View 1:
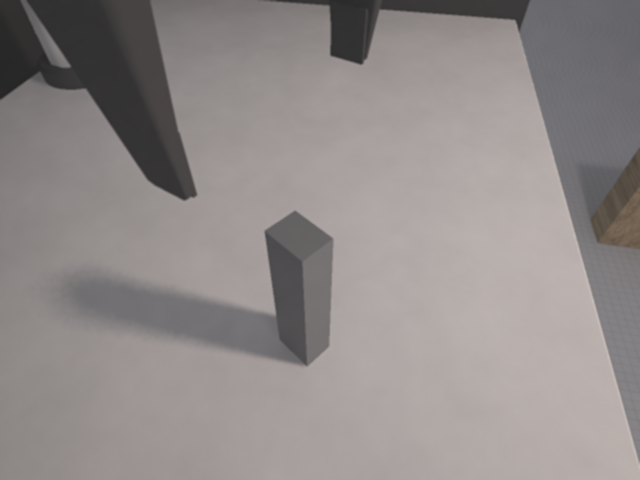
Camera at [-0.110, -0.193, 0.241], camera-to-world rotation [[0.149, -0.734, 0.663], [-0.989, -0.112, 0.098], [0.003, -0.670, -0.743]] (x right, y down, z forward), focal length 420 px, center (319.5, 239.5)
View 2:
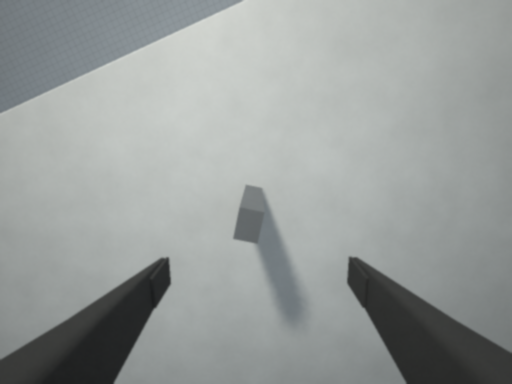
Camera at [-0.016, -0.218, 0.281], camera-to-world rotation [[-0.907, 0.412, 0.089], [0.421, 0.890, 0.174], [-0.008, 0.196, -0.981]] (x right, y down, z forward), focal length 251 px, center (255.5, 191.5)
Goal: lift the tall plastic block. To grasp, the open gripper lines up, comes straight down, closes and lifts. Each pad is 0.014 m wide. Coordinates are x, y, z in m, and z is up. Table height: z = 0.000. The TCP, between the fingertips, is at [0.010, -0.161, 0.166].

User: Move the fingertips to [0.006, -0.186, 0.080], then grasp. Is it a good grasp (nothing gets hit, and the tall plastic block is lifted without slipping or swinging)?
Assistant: No
